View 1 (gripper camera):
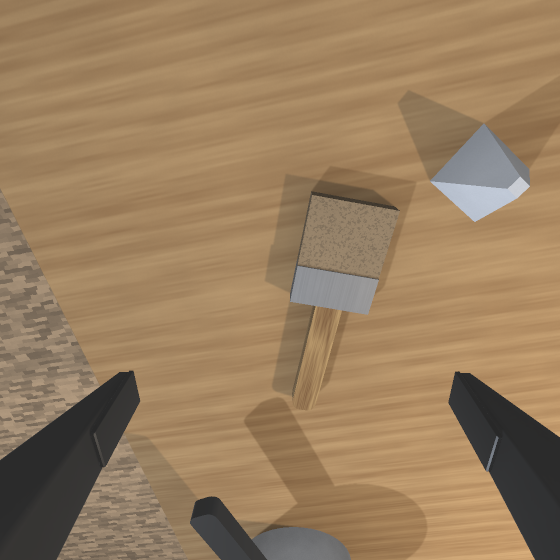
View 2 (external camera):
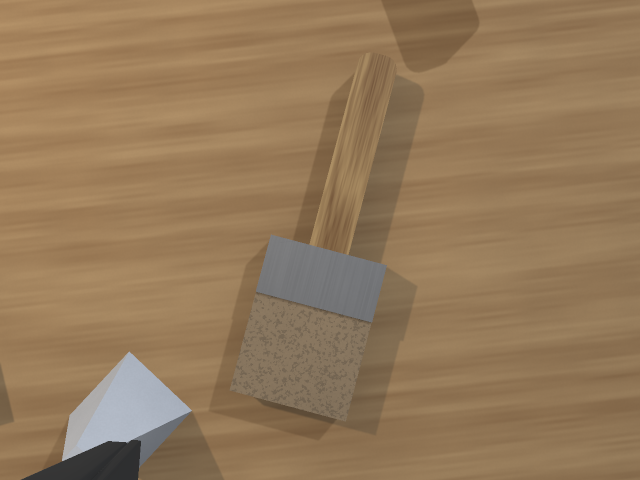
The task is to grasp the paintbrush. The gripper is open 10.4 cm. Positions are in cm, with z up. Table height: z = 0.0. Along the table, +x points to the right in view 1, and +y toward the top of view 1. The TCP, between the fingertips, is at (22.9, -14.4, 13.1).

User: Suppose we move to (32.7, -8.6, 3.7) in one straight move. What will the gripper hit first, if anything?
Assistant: Nothing

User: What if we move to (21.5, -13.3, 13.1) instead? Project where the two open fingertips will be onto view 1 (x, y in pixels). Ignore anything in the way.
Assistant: (90, 356) and (414, 357)

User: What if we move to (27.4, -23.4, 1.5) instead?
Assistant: (280, 377) and (426, 378)

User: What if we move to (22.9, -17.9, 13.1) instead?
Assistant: (152, 458) and (432, 461)

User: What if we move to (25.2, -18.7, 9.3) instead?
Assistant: (231, 403) and (452, 405)

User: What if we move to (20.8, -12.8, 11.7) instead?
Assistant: (87, 320) and (383, 319)

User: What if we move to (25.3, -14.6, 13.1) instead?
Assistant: (209, 389) and (525, 391)

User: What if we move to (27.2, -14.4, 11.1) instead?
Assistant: (269, 352) and (547, 353)

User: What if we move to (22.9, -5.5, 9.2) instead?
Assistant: (139, 93) and (456, 86)
